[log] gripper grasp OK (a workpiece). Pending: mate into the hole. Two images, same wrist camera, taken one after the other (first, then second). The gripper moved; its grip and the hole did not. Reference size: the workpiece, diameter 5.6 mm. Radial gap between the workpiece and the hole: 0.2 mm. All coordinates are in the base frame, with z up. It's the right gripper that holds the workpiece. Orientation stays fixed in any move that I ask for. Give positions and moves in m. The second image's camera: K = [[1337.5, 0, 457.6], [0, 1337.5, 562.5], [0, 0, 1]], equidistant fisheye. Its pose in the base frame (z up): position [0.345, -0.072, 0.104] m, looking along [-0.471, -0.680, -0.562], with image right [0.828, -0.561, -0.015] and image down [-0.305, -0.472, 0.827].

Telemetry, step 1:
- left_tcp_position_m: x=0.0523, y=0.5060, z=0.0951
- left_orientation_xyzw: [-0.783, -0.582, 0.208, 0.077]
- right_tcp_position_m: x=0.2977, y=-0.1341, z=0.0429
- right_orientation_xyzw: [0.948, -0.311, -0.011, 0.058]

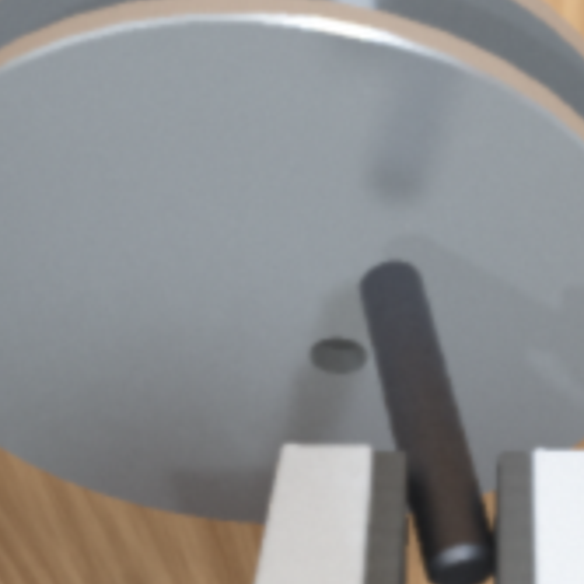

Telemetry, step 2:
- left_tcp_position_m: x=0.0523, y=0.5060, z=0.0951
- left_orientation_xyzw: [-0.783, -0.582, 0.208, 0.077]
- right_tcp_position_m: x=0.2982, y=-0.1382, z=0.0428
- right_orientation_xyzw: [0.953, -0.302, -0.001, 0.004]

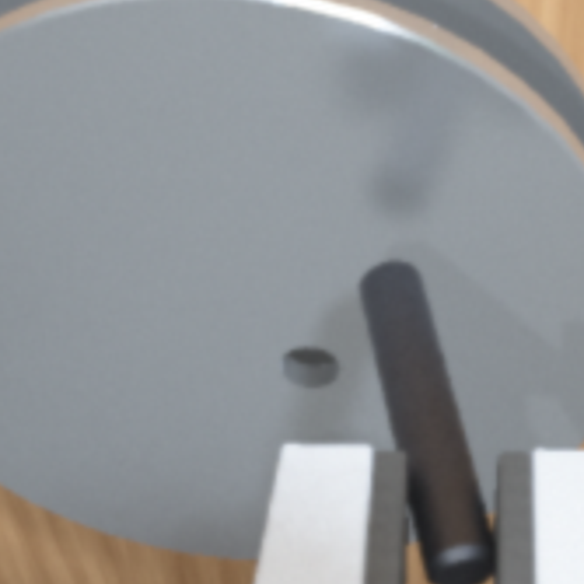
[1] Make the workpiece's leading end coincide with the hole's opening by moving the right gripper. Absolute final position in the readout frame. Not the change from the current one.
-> x=0.2813, y=-0.1475, z=0.0374

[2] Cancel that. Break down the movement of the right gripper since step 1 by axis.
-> x=0.0005, y=-0.0041, z=-0.0001
